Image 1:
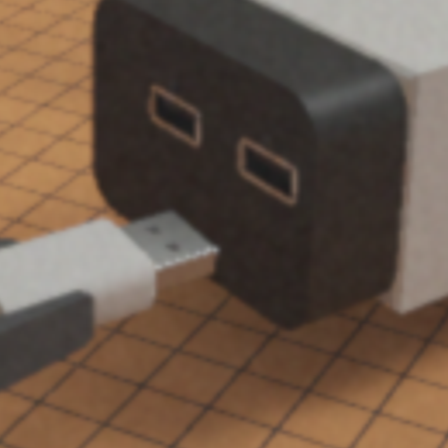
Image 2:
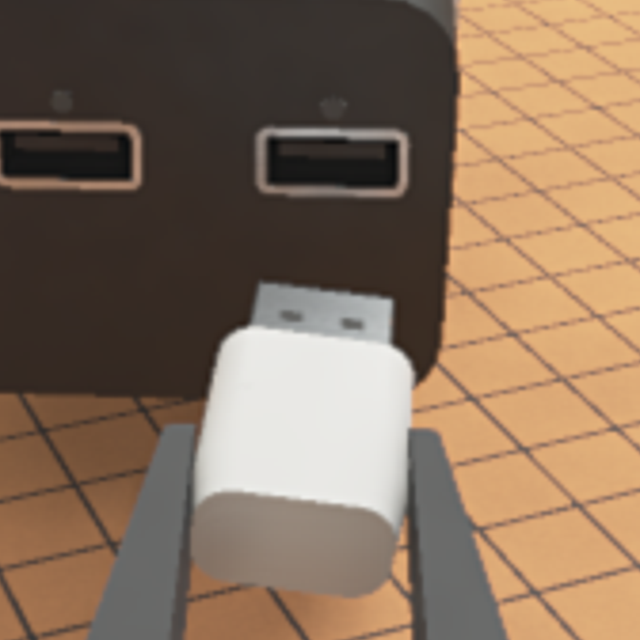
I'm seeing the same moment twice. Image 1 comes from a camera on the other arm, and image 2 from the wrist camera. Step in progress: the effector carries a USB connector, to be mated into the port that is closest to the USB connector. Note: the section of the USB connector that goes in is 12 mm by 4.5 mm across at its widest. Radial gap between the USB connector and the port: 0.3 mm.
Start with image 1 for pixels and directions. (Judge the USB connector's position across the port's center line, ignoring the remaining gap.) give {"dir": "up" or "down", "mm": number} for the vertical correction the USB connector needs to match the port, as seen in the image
{"dir": "up", "mm": 7}

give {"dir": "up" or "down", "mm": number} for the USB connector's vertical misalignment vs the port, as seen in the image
{"dir": "down", "mm": 7}

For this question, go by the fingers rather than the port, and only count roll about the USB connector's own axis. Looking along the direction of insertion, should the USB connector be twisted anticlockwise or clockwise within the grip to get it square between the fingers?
anticlockwise

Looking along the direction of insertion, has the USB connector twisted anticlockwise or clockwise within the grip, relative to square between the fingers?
clockwise

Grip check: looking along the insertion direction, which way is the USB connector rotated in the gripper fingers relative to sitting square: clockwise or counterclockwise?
Clockwise

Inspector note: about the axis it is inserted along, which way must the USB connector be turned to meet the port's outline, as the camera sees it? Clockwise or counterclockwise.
counterclockwise

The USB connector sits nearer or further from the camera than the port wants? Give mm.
Further, 5 mm.
